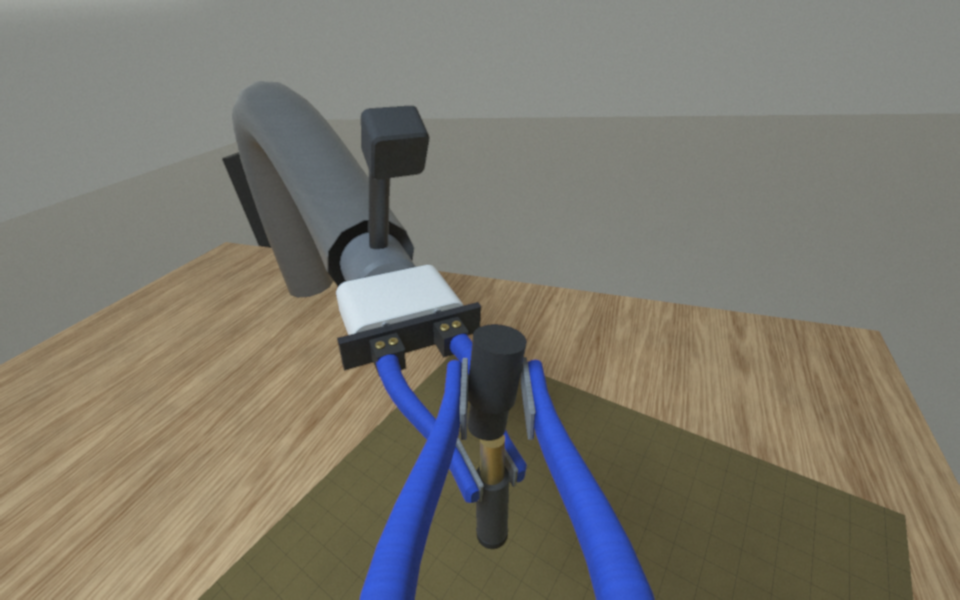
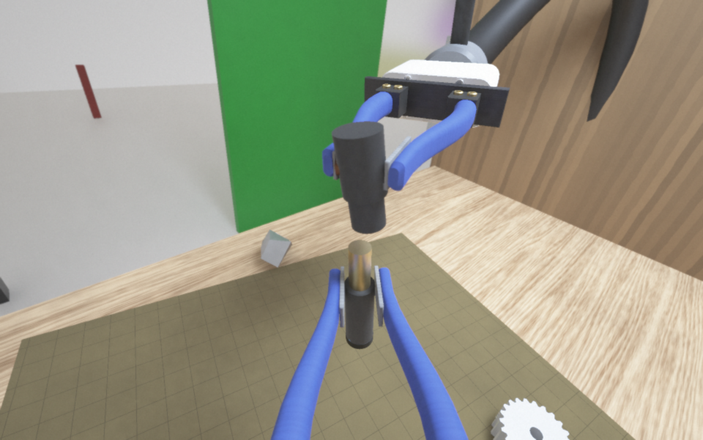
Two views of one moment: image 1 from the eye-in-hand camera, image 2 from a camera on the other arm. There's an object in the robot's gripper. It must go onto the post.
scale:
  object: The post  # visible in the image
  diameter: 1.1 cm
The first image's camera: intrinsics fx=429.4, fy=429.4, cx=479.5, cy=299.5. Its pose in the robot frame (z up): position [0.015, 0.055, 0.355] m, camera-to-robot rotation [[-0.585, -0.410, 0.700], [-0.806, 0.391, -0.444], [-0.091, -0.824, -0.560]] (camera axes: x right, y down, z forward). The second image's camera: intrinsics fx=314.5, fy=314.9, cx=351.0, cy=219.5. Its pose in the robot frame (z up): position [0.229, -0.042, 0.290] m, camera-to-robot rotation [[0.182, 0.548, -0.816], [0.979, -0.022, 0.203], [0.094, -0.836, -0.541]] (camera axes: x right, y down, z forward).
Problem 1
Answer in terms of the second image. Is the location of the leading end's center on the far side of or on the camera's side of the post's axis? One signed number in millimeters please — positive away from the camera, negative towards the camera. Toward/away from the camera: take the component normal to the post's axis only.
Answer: 3.1

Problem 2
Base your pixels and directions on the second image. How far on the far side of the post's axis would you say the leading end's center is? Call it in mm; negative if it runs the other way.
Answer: 3.1

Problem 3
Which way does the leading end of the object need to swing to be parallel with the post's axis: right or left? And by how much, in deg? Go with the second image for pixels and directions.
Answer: 6.8 degrees left

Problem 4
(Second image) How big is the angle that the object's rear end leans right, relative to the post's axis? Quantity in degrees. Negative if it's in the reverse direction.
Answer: -6.8

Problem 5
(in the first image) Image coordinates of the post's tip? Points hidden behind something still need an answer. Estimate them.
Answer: [492, 437]

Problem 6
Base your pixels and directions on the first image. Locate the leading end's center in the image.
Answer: [486, 426]

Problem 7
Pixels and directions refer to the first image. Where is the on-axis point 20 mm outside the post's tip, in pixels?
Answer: [492, 403]

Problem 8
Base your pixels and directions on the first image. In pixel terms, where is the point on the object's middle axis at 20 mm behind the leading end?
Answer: [492, 388]

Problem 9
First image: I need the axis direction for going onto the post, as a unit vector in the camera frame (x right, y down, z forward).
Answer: [0.01, 0.87, 0.49]

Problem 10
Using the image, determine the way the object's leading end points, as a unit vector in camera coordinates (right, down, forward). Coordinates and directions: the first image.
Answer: [-0.10, 0.88, 0.47]

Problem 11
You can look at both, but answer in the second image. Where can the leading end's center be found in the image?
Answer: [368, 224]

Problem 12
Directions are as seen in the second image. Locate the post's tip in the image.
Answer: [359, 247]

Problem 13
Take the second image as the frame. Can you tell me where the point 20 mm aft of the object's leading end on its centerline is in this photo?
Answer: [364, 184]

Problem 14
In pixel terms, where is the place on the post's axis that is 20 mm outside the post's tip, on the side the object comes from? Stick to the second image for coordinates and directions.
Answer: [360, 211]

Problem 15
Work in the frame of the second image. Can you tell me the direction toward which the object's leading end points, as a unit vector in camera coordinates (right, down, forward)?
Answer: [0.13, 0.82, 0.55]

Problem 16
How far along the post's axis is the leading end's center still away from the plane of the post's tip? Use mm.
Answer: 11.2 mm

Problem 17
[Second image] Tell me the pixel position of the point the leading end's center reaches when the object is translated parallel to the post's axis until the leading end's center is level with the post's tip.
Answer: [368, 243]

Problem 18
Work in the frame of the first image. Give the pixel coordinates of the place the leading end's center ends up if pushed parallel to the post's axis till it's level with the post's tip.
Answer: [486, 445]

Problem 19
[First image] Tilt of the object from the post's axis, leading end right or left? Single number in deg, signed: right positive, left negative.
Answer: -6.7

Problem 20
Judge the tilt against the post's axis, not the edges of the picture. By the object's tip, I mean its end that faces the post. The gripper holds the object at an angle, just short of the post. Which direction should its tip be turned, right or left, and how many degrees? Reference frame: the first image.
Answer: Right, 6.7 degrees

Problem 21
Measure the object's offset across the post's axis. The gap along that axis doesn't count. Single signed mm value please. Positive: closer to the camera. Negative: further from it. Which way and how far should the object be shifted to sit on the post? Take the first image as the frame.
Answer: -4.4
